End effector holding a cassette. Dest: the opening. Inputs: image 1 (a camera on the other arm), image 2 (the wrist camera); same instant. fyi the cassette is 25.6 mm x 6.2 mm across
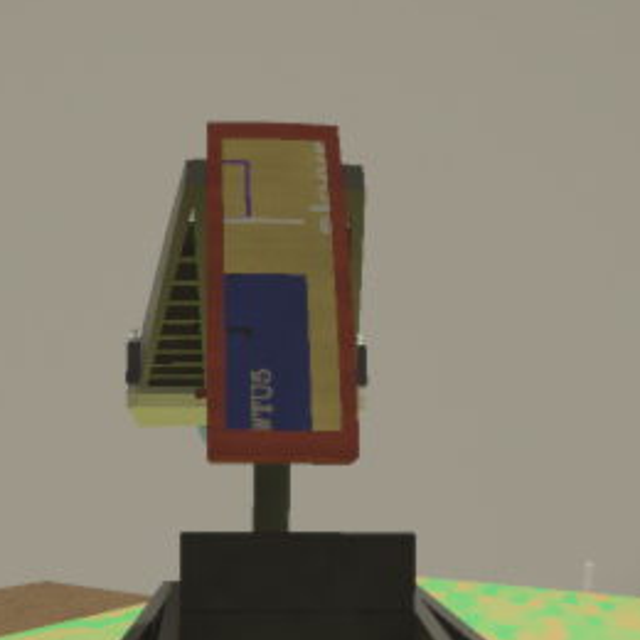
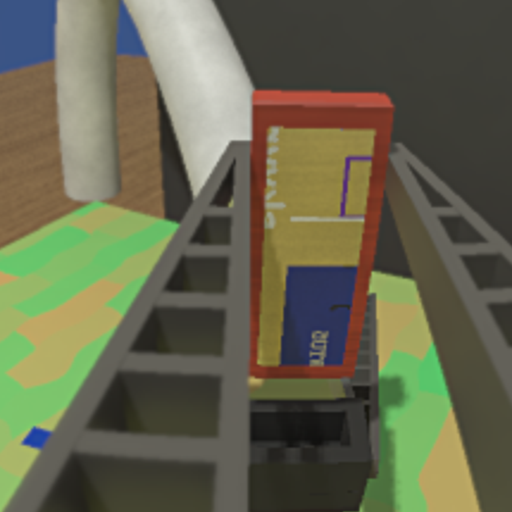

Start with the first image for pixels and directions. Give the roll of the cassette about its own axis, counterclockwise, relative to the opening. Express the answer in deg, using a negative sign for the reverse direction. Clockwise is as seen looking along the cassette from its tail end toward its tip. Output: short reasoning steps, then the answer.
Across its tip, its midline runs from [210, 462] to [353, 463]
Matched to the opening, that would run from [210, 462] to [353, 463]
So it's rolled about 0°
=> 0
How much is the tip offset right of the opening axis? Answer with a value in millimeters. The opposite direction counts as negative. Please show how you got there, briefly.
Tip at [282, 462], opening at [293, 533]
Gap along the axis ≈ 11.8 mm
Pushed straight in, it lands at [282, 531]
Its miss has a component of 10.2 px left
Scale that way ≈ 5.67 px/mm
Offset = 10.2 / 5.67 = 1.8 mm
=> -1.8
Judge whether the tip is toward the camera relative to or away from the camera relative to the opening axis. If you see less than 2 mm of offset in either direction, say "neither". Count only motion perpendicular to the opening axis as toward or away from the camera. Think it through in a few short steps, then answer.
The first image: tip at [282, 462], opening at [293, 533]
The second image: tip at [297, 370], opening at [284, 428]
Let g be the gap along the axis, d the offset away from the first image's camera, and s the offset to the right in the first image
s ≈ -1.8 mm
In the first image it looks 12.1 mm out along the axis: 1.0 g - 0.03 d = 12.1
In the second image it looks 14.2 mm out along the axis: 0.64 g - 0.77 d = 14.2
Solving: g = 11.8 mm, d = -8.6 mm
=> toward
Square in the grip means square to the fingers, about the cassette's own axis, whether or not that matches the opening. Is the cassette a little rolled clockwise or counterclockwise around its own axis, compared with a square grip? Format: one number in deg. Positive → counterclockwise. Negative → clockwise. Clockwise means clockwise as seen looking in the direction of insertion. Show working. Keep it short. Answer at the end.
Across its tip, its midline runs from [210, 462] to [353, 463]
Square in the fingers, that would run from [210, 462] to [353, 463]
So it's rolled about 0°
=> 0
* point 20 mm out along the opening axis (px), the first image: [292, 425]
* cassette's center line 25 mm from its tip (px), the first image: [279, 324]
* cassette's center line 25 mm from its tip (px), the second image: [306, 289]
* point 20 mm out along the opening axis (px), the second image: [290, 371]
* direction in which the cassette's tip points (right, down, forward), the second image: [-0.01, 0.93, 0.37]
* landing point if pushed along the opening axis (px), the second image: [294, 403]
